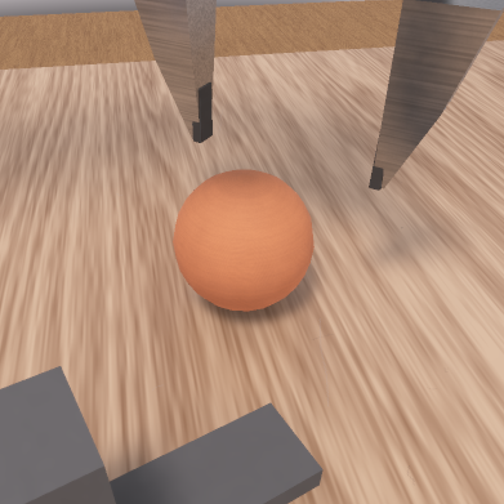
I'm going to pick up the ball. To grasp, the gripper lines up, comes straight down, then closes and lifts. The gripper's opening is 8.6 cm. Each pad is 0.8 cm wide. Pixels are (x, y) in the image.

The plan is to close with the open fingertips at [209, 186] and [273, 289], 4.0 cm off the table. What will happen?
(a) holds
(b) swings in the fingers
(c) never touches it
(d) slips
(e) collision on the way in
a
